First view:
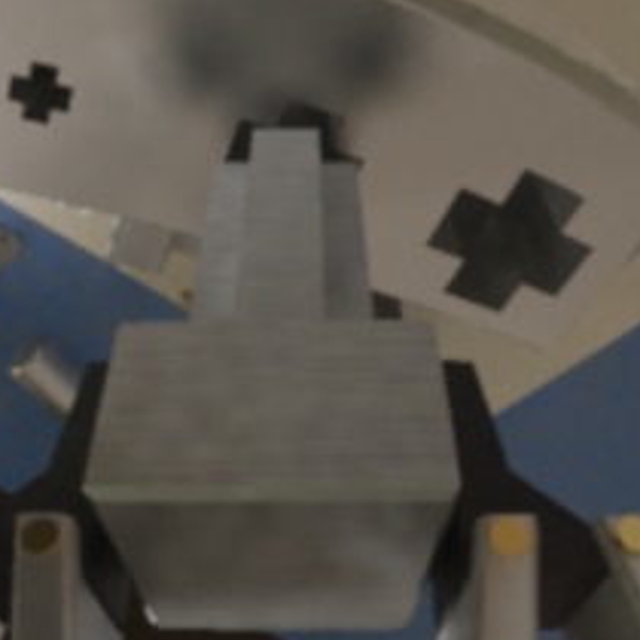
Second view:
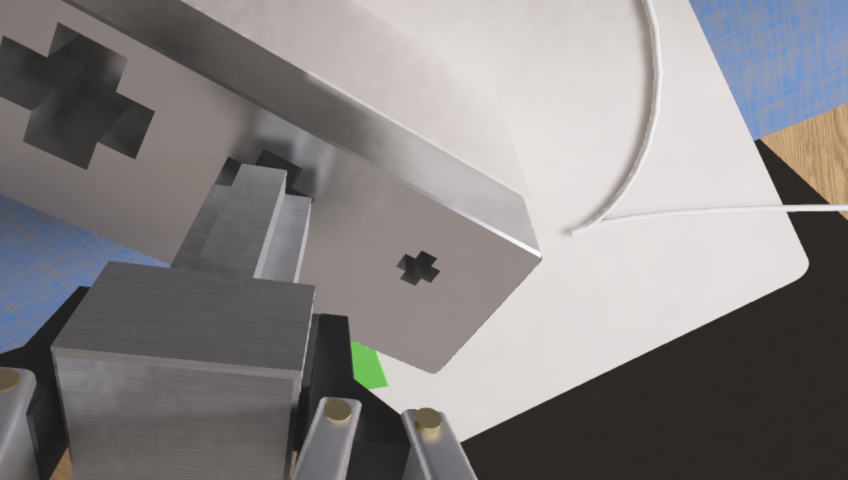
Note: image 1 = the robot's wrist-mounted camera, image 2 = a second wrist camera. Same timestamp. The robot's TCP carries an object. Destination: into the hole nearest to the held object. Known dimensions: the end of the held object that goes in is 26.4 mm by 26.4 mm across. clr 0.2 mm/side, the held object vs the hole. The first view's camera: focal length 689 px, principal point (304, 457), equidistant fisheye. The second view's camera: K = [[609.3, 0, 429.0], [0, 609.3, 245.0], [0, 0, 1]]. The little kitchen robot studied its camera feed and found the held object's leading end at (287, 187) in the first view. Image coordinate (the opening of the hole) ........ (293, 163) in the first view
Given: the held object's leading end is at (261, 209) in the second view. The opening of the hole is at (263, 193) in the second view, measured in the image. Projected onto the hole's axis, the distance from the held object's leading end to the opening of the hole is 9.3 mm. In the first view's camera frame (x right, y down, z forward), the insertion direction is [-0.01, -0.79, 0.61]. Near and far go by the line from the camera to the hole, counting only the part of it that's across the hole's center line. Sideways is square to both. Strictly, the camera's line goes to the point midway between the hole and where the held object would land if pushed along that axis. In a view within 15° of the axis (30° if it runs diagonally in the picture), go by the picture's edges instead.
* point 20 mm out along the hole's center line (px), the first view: (293, 213)
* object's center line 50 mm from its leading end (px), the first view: (281, 380)
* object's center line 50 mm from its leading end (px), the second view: (221, 326)
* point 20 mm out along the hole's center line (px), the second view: (249, 232)
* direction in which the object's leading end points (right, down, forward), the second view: [-0.06, -0.54, 0.84]
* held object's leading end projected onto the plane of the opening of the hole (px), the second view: (267, 192)
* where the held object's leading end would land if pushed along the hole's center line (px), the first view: (287, 165)
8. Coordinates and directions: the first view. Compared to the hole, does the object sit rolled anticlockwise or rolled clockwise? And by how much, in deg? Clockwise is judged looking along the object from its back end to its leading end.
anticlockwise, 22°
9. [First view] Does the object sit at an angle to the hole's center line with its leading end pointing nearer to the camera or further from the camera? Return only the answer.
nearer
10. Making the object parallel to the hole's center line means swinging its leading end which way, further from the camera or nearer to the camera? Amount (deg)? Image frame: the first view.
further, 3°
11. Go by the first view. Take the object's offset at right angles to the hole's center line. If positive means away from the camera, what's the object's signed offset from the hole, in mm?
+1 mm
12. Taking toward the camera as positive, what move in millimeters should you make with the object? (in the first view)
1 mm
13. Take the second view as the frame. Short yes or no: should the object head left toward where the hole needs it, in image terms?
Yes
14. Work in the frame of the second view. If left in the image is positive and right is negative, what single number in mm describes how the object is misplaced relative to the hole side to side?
-1 mm
